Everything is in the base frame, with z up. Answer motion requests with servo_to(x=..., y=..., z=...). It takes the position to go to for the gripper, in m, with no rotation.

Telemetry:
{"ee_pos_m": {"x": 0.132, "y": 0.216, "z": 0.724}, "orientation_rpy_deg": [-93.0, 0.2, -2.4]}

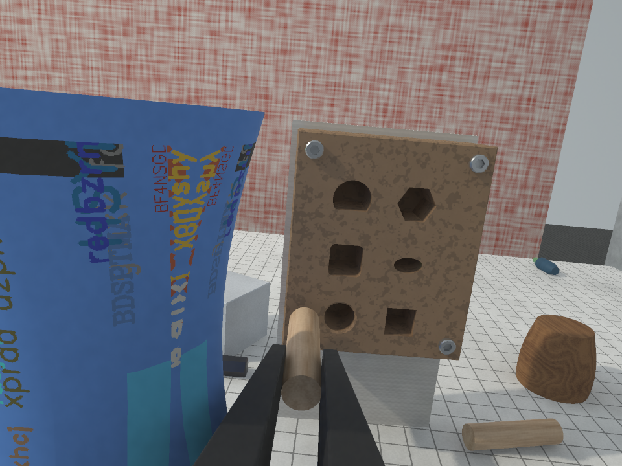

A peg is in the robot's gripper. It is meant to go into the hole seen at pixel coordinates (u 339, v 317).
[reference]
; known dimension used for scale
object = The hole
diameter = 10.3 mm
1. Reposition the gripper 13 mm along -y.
servo_to(x=0.132, y=0.203, z=0.724)
